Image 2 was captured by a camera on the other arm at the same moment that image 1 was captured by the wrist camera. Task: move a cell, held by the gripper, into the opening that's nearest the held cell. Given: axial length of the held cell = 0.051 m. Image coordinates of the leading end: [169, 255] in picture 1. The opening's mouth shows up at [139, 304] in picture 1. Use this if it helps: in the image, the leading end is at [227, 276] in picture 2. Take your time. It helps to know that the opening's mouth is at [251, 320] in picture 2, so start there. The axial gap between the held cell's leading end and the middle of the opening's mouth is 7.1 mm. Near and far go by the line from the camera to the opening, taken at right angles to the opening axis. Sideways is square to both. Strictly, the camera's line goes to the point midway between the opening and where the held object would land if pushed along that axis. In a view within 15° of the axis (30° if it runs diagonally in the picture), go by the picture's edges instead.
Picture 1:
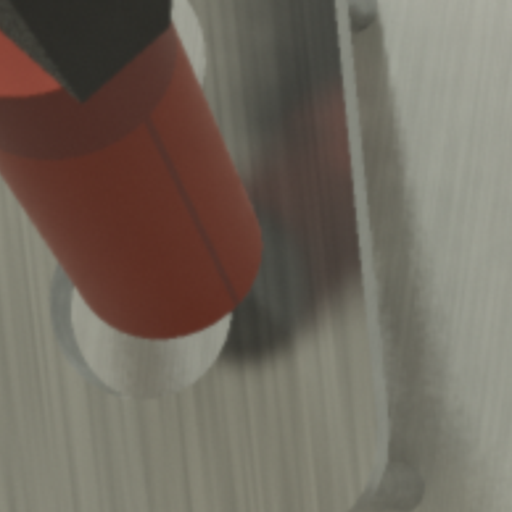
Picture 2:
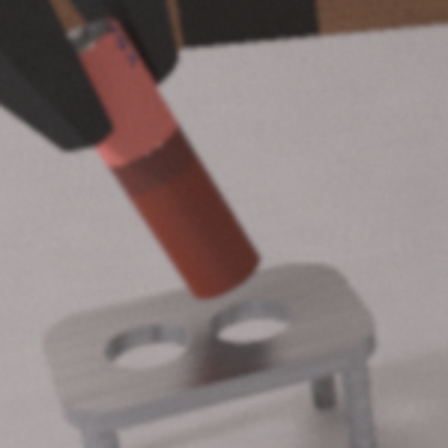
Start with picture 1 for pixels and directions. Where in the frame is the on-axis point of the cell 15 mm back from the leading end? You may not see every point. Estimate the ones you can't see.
[106, 139]

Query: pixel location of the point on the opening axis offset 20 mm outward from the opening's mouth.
[31, 265]

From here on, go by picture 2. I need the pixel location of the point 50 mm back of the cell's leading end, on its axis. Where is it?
[76, 40]

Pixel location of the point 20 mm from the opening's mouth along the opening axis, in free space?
[236, 222]

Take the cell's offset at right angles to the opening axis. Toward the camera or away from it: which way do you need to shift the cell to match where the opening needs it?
Toward

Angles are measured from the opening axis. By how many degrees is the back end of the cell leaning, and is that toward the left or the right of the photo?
21°, toward the left.

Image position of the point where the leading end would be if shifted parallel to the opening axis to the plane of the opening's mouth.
[232, 309]

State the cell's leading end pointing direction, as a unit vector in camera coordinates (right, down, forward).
[0.39, 0.77, 0.51]

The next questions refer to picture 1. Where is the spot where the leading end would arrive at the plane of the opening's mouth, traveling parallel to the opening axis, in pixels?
[200, 270]
